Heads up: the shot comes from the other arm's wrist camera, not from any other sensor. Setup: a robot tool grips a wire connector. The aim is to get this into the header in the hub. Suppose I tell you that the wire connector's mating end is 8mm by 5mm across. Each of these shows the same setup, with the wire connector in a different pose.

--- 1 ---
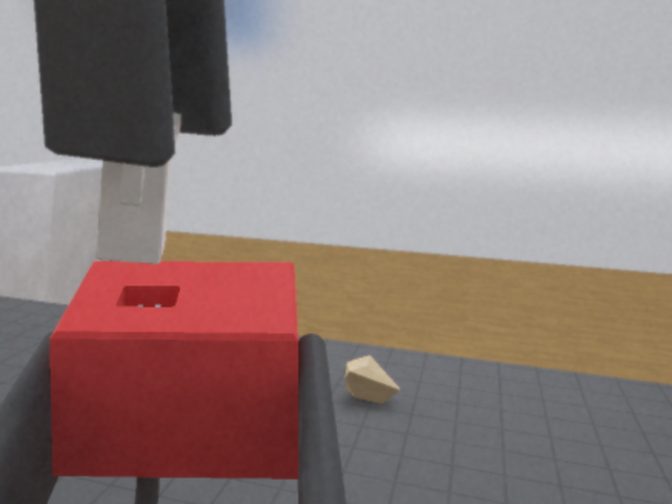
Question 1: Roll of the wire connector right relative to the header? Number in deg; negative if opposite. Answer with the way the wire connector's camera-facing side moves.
2.3

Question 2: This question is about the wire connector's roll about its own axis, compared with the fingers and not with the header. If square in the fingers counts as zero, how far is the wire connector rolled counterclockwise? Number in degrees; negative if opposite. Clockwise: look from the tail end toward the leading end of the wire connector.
29.7

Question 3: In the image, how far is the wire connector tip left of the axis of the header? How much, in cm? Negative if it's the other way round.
0.2
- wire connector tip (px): (130,252)
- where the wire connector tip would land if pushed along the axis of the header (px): (131,336)

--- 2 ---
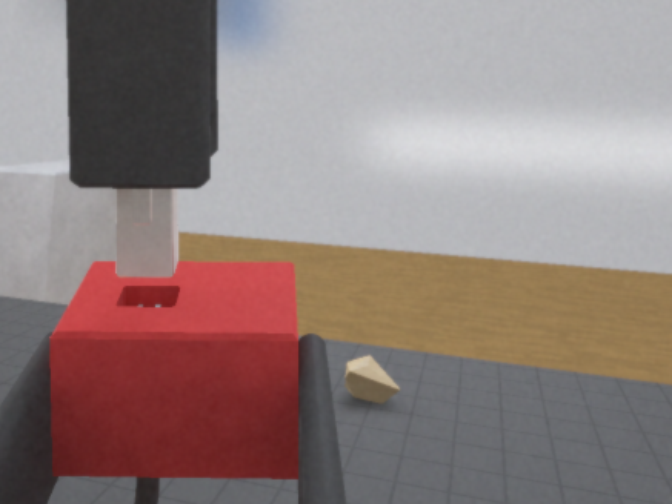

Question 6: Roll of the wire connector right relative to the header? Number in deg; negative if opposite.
0.0

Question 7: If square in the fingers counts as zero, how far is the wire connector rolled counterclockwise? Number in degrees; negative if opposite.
0.0

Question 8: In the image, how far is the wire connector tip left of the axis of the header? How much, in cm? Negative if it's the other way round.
0.0
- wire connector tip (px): (148,269)
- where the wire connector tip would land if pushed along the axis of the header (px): (148,295)

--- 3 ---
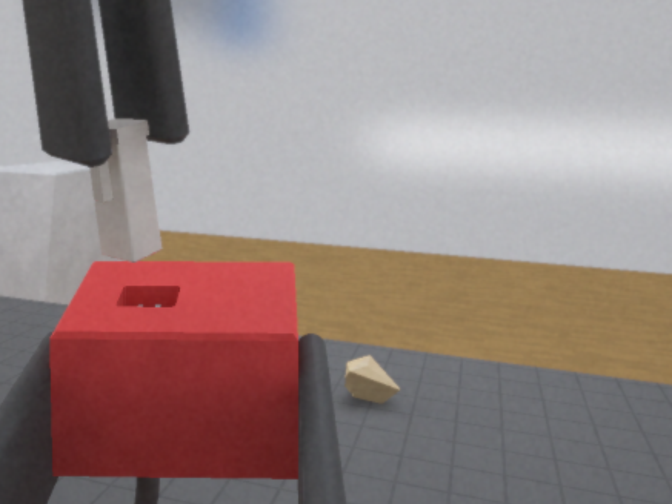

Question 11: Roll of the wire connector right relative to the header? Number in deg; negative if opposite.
-41.1

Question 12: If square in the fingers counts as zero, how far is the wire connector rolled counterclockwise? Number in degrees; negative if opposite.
10.8

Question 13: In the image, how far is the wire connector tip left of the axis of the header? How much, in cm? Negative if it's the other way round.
0.2
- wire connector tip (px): (131,252)
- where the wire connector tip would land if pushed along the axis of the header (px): (132,303)
